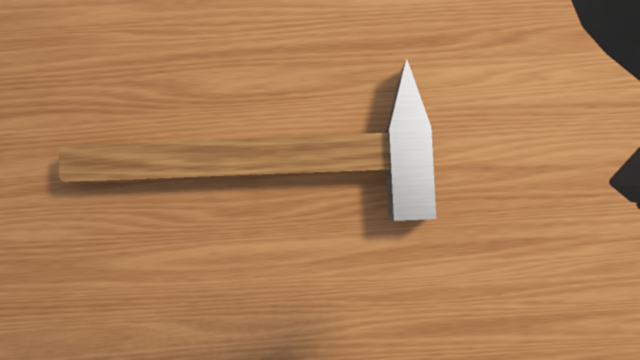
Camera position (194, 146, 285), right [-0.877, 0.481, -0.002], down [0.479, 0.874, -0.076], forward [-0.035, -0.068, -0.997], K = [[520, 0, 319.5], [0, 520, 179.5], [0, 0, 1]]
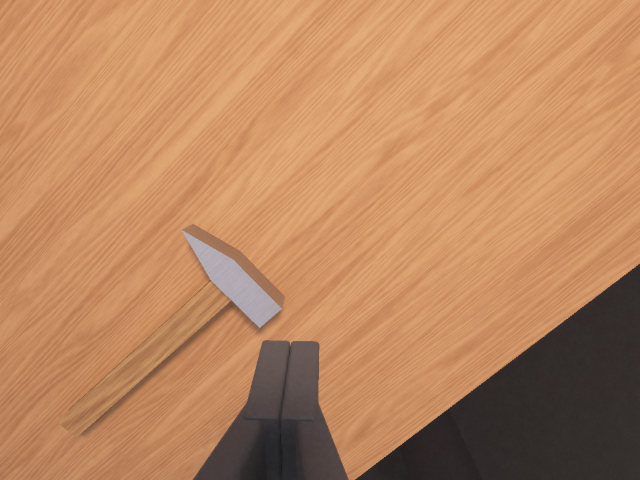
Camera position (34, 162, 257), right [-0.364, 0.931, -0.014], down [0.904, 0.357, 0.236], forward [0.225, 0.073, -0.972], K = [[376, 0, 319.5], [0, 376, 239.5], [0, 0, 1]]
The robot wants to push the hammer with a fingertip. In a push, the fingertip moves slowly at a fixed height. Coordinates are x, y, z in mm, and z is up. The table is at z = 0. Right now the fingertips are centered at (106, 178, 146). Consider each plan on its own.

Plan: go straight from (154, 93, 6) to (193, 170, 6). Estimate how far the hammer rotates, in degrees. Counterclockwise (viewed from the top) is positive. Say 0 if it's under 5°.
74

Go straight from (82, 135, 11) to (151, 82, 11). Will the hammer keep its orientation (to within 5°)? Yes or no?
No

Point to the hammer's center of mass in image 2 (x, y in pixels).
(227, 288)
